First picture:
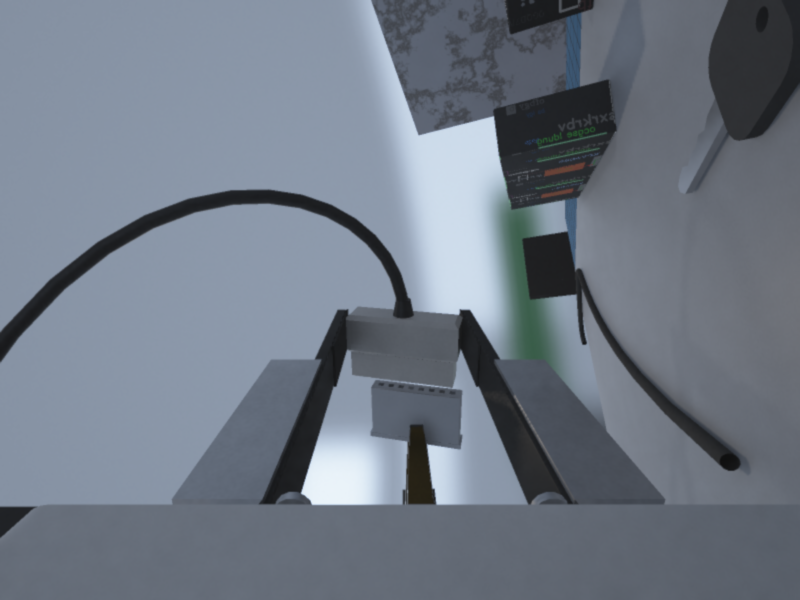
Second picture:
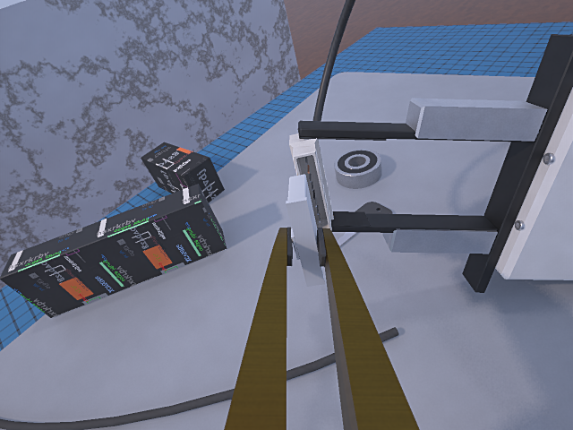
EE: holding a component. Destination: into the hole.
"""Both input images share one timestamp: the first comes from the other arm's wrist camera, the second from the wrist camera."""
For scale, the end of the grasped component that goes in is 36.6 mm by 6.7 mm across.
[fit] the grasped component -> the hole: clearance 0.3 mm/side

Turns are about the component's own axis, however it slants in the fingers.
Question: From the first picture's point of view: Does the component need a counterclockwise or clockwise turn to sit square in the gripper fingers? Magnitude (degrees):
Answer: counterclockwise, 14°
